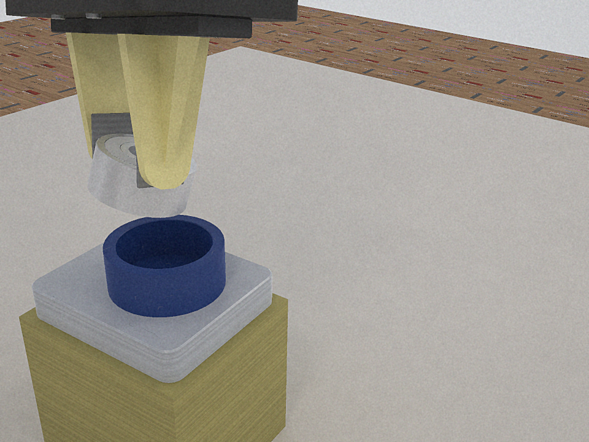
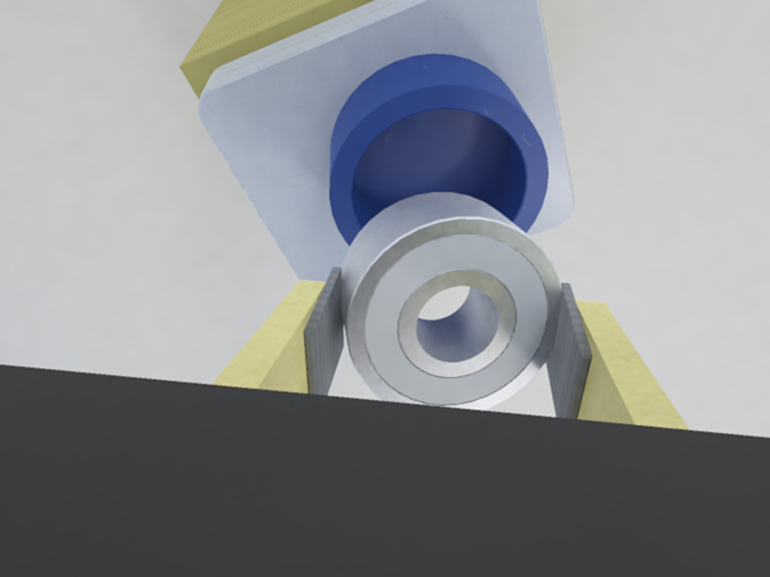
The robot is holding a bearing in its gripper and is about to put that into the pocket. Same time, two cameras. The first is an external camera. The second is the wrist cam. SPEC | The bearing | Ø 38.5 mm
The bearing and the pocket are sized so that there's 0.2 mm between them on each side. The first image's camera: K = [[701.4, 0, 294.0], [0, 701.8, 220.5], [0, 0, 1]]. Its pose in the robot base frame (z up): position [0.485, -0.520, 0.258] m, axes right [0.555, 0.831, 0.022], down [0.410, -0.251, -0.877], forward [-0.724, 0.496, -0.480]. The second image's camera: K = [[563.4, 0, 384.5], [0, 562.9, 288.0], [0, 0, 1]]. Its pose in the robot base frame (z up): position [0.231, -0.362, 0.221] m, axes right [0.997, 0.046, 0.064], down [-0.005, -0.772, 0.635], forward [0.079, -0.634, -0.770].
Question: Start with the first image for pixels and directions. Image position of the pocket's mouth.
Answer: [164, 242]

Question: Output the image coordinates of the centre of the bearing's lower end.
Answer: [137, 194]

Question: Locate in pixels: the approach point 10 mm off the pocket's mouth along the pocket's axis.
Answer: [162, 221]

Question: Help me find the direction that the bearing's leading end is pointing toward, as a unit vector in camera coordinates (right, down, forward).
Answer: [-0.30, 0.88, 0.37]

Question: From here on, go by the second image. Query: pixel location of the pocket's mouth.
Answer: [439, 194]

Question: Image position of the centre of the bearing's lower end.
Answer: [434, 286]

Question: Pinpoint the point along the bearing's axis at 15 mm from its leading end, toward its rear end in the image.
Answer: [454, 319]

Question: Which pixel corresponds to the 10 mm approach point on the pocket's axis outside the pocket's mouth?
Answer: [445, 218]

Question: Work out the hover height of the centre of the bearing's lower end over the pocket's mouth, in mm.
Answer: 23 mm

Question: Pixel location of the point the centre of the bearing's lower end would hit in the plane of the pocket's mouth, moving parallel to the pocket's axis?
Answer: [421, 225]

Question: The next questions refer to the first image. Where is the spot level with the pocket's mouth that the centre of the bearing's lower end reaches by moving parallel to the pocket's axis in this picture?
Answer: [142, 244]

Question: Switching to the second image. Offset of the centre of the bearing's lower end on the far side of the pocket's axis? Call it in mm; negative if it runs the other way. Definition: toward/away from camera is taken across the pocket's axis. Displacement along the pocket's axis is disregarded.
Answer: +7

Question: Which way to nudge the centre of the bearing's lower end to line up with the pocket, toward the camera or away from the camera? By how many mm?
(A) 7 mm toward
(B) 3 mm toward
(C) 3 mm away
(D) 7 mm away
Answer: A

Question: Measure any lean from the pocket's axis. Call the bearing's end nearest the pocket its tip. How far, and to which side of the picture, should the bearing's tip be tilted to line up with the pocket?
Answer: 9° to the right

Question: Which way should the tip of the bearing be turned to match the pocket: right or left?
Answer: Right

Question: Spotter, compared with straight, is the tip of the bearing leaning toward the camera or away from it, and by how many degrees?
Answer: Away from the camera, 15°

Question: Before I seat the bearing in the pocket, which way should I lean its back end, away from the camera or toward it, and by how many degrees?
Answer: Away from the camera, by 15 degrees.

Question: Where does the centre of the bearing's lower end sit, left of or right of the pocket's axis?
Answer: left

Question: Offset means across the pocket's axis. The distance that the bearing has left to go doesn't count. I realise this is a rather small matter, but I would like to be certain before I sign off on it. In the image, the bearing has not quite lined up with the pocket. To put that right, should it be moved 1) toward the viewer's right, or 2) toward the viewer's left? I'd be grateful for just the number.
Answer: 1
